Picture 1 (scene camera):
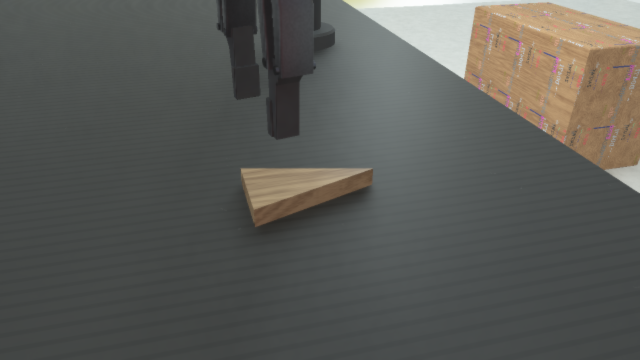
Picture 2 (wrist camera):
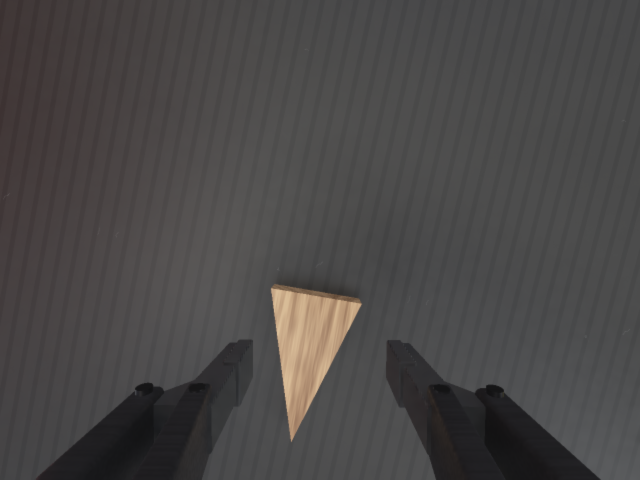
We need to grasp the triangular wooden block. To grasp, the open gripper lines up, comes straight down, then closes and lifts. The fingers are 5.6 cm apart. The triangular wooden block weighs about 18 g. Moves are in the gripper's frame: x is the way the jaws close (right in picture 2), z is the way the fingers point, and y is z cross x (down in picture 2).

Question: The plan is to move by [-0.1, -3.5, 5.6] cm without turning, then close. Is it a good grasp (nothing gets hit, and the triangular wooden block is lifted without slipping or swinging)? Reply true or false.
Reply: false

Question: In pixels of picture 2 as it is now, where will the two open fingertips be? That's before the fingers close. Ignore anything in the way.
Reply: [271, 260] and [364, 260]

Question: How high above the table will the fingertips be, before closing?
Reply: 0.5 cm
